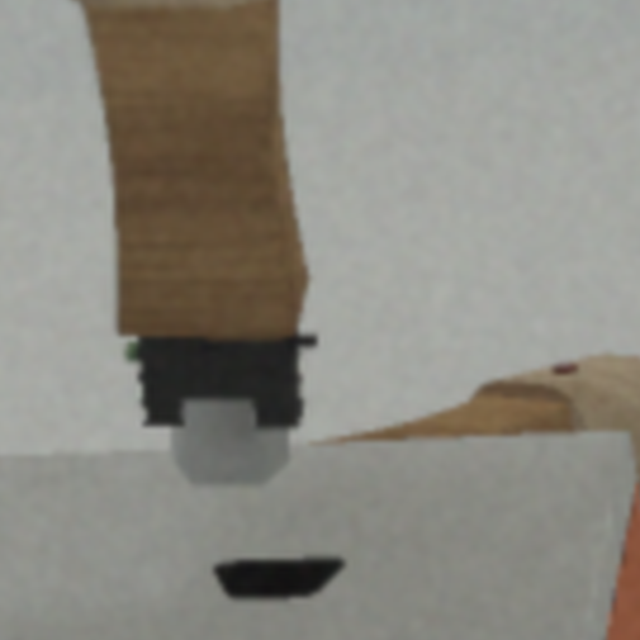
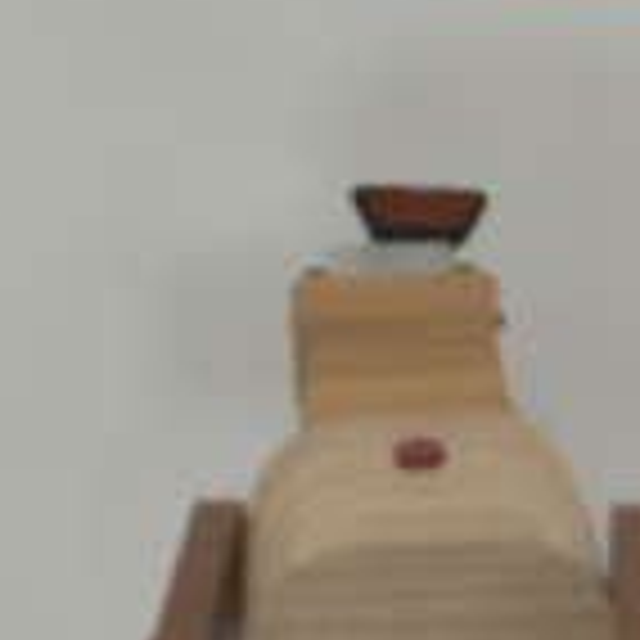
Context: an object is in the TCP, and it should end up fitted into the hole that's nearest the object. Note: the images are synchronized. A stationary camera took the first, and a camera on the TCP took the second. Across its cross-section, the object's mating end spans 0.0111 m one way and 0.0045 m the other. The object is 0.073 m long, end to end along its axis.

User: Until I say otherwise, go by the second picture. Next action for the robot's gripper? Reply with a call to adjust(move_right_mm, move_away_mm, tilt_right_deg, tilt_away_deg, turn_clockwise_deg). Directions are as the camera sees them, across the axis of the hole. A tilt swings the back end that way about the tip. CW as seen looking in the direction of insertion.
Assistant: adjust(2.2, -0.3, -5, 3, 3)
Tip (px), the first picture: (229, 473)
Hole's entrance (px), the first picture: (276, 578)
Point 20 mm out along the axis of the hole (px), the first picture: (239, 405)
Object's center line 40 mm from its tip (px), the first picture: (192, 96)
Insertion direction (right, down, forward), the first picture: [0.18, 0.81, 0.56]
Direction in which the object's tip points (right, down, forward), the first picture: [0.09, 0.84, 0.54]
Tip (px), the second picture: (387, 267)
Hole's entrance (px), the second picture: (418, 218)
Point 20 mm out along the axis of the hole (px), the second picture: (409, 300)
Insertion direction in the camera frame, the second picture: [-0.01, -0.47, 0.88]
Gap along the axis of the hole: 12.4 mm
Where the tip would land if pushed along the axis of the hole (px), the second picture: (394, 217)
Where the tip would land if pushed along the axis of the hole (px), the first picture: (252, 580)

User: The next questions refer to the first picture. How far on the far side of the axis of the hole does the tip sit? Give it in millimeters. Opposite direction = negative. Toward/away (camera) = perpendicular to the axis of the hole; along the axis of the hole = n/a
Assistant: 0.6
